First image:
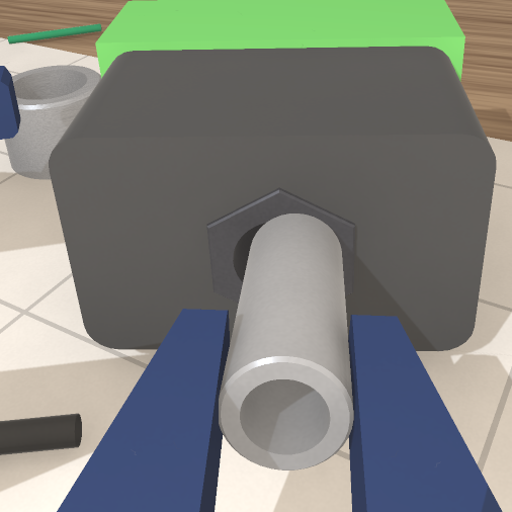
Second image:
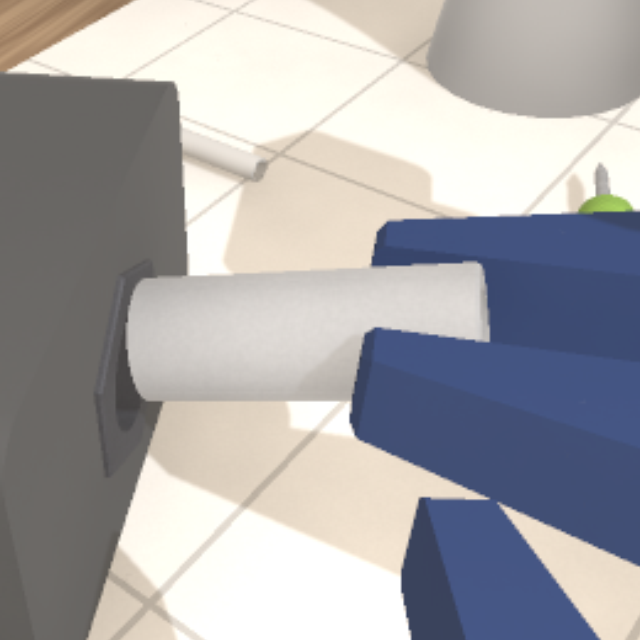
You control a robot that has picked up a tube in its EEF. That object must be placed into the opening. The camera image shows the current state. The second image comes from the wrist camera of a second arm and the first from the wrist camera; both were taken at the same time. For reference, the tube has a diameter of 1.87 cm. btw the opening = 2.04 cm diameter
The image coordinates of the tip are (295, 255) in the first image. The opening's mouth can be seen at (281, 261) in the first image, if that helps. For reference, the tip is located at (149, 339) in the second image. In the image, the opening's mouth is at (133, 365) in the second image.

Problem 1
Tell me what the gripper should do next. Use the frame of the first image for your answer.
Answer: Swing the tube's rear end 11.1 deg farther from the camera, pivoting on its tip. Shift the tube 0.28 cm left and 0.31 cm farther from the camera. Then guide it straight in.
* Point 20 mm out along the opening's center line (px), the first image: (277, 330)
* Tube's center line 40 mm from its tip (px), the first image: (287, 379)
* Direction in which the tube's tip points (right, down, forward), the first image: [0.05, -0.30, 0.95]
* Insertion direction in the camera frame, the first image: [0.04, -0.48, 0.88]
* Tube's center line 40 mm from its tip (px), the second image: (421, 332)
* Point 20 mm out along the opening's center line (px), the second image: (265, 381)
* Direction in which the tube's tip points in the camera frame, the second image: [-0.93, 0.06, 0.37]
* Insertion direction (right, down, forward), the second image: [-0.96, -0.09, 0.26]
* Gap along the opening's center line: 0.20 cm
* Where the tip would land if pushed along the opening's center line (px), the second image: (137, 337)
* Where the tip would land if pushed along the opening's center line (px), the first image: (296, 250)
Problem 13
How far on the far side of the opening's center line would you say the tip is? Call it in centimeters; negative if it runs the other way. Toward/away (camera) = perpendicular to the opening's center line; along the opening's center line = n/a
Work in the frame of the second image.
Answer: +0.01
